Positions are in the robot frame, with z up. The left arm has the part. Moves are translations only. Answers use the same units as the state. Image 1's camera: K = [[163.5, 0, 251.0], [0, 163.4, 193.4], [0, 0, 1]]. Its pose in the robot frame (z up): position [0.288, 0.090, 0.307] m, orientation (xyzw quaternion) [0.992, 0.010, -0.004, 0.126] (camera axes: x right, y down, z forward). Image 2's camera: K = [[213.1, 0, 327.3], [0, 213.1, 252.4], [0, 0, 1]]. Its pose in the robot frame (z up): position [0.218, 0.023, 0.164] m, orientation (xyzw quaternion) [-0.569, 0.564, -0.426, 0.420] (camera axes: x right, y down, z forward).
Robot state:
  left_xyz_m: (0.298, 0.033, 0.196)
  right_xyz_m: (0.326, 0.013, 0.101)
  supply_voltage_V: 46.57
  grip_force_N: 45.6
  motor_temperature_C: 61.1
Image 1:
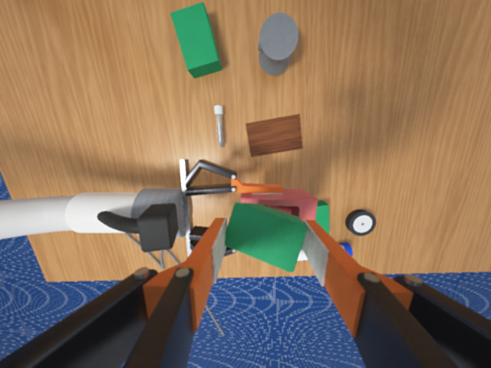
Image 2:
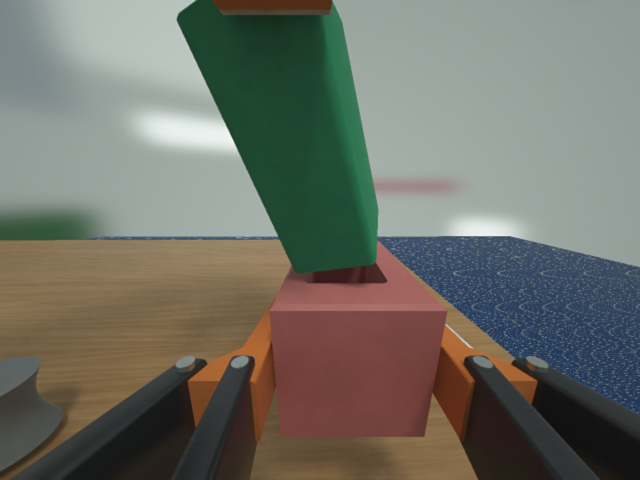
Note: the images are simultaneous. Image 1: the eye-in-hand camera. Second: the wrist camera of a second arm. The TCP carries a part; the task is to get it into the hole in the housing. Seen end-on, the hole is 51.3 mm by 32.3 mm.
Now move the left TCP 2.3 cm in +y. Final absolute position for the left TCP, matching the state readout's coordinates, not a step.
(0.298, 0.056, 0.196)
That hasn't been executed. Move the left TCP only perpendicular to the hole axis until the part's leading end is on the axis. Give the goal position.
(0.303, 0.033, 0.196)
